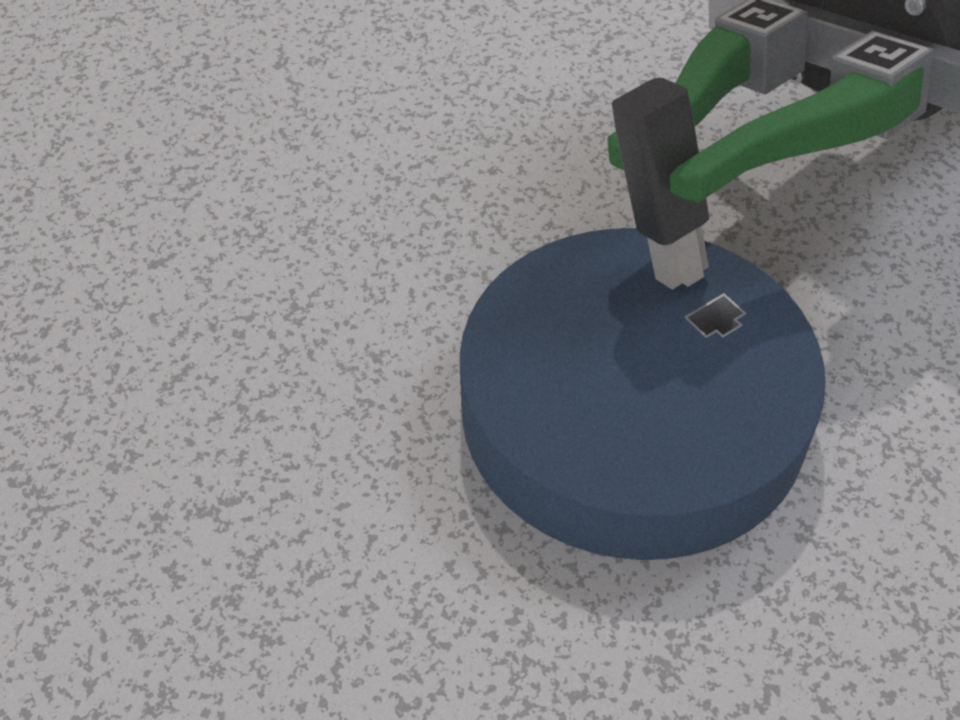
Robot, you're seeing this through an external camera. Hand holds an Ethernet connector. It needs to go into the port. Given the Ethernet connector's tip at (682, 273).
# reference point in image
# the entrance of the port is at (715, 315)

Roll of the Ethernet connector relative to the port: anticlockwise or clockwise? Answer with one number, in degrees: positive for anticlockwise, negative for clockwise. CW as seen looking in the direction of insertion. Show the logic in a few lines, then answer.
Across its tip, its midline runs from (663, 284) to (700, 262)
Matched to the port, that would run from (664, 285) to (699, 262)
So it's rolled about 2° clockwise
Answer: -2
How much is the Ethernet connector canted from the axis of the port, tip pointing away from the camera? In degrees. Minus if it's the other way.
-8
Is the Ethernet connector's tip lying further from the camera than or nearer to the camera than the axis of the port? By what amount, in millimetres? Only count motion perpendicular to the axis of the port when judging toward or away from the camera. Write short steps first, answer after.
Tip at (682, 273), port at (715, 315)
Gap along the axis ≈ 1.6 mm
Pushed straight in, it lands at (681, 277)
Its miss has a component of 30.7 px further from the camera
Scale that way ≈ 3.01 px/mm
Offset = 30.7 / 3.01 = 10.2 mm
Answer: further, 10.2 mm
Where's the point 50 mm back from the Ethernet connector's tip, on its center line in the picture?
(649, 97)
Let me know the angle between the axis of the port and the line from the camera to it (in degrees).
41 degrees
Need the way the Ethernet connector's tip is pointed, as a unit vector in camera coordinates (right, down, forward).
[0.25, 0.74, 0.62]
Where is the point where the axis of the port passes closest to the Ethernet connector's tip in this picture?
(716, 311)
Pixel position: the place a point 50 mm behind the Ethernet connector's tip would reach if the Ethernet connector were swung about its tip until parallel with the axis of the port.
(710, 118)
